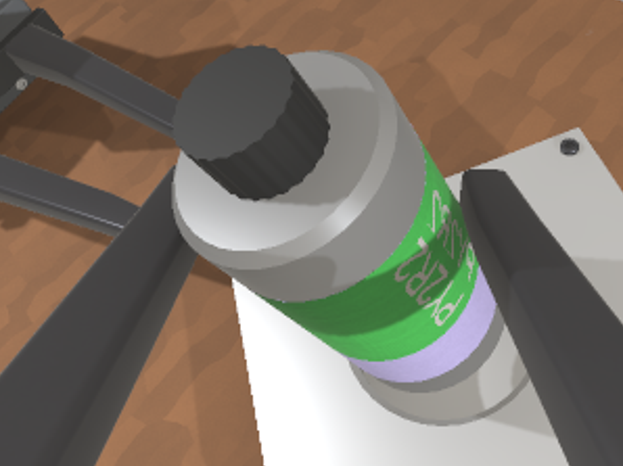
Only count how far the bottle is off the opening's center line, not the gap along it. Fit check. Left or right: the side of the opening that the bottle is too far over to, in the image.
Left

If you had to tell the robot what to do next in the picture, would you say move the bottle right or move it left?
I'd say move it right.

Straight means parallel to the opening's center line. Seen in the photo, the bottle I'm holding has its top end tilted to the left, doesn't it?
Yes

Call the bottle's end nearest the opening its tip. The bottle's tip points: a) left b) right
b

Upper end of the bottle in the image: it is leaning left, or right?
left
